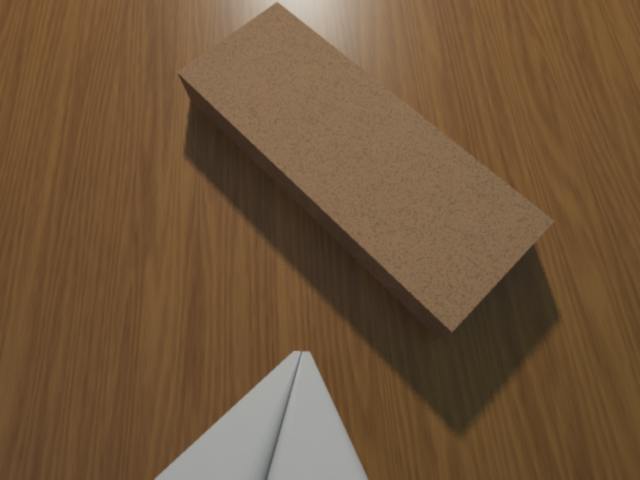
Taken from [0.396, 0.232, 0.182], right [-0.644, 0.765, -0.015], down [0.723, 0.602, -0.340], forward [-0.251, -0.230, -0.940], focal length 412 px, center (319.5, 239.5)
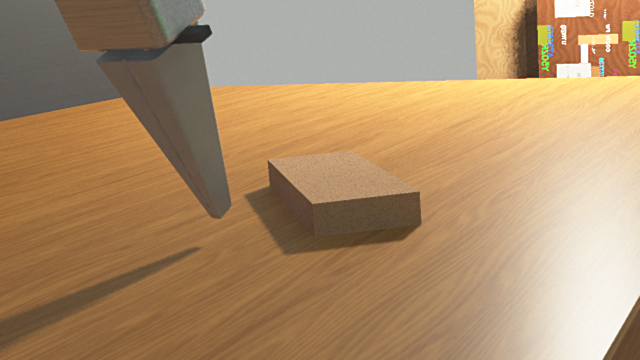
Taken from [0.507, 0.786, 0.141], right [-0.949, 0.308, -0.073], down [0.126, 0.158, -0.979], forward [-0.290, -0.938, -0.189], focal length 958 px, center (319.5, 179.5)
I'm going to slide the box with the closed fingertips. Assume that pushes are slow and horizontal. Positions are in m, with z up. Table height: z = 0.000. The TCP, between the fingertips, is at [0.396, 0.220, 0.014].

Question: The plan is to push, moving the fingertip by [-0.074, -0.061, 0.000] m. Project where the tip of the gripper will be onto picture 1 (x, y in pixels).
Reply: [307, 153]

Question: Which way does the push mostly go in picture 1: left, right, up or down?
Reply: up

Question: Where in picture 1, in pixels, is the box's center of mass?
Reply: [349, 152]

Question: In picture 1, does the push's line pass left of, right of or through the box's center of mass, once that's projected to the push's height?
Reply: Left of it

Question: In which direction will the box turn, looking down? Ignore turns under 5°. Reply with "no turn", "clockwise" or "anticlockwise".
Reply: clockwise
